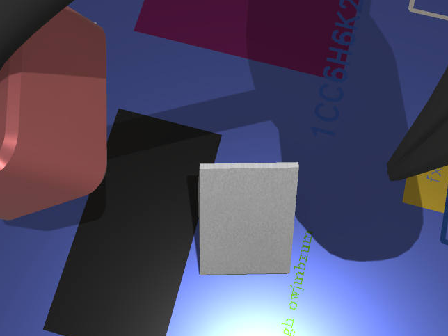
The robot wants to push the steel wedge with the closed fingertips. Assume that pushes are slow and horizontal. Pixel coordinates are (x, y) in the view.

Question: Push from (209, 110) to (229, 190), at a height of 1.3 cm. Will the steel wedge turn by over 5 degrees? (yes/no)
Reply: yes
